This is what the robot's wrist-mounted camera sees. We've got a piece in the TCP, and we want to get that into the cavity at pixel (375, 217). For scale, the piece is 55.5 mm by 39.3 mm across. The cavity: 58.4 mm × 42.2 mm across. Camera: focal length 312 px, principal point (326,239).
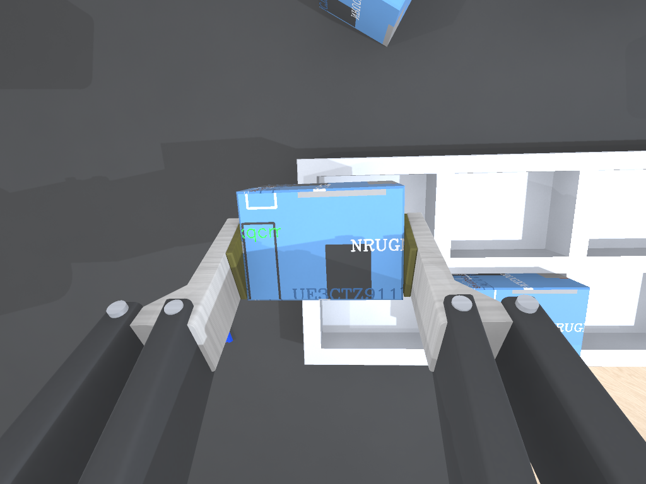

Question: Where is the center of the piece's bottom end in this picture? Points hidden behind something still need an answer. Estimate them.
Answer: (329,226)

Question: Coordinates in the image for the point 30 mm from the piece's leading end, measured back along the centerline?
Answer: (322,242)

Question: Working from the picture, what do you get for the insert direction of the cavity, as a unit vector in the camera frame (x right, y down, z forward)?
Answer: [0.04, -0.19, 0.98]

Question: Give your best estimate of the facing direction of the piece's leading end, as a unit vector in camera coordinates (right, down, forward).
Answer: [0.09, -0.23, 0.97]

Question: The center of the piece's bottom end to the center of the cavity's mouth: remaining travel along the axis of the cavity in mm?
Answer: Unclear when looking along the axis: roughly 12 to 28 mm. A side view would settle it.

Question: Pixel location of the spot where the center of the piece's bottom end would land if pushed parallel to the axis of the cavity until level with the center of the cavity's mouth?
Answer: (330,221)

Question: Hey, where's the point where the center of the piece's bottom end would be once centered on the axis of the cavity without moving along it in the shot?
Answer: (380,222)

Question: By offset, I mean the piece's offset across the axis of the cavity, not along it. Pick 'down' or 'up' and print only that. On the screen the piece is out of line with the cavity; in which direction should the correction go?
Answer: up

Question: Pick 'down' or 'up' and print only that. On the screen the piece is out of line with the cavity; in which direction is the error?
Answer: down

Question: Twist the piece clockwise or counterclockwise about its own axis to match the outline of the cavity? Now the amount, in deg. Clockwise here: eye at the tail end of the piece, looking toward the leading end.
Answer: clockwise, 1 deg

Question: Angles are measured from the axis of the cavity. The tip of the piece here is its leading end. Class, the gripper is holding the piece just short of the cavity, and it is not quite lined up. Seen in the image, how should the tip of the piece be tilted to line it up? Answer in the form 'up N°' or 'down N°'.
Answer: down 3°

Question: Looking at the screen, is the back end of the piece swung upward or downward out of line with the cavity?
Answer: downward

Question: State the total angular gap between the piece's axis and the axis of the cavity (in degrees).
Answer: 4 deg
